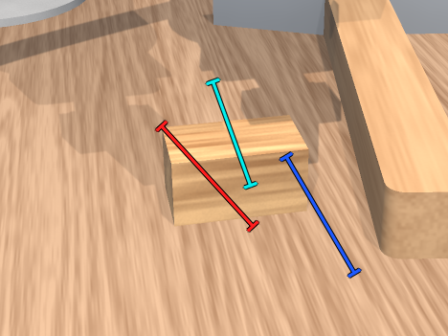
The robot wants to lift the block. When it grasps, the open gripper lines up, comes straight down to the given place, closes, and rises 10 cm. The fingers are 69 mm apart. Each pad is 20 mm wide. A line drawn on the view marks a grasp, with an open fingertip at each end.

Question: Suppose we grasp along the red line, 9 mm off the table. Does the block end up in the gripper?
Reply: Yes
